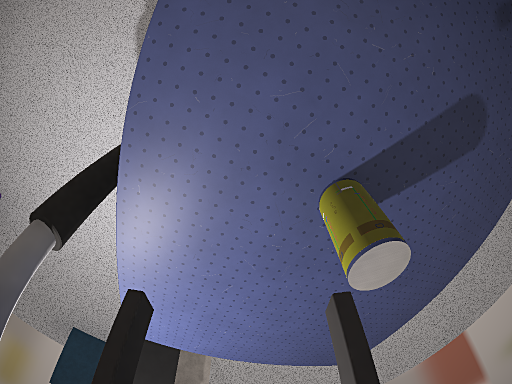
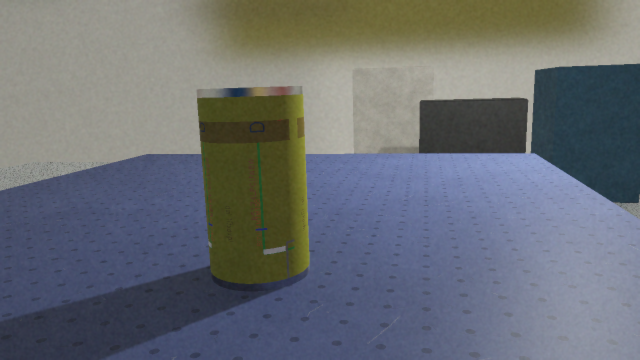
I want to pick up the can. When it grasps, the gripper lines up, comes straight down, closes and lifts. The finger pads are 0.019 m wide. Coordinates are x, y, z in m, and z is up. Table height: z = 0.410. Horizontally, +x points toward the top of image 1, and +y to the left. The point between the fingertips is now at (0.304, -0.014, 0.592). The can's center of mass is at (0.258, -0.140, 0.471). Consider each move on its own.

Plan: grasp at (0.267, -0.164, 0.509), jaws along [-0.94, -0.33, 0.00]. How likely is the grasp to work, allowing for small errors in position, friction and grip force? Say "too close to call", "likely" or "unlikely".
too close to call

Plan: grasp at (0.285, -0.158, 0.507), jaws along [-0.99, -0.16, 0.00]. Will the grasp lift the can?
No

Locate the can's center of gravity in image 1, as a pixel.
(359, 228)
